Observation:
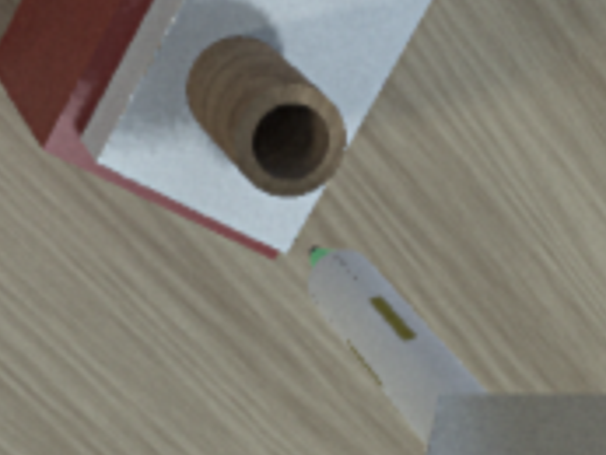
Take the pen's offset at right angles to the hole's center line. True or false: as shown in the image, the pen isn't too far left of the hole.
True
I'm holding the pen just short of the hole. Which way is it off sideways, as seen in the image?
Right.
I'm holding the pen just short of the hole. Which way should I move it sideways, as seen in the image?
Left.
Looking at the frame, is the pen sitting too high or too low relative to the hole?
Too low
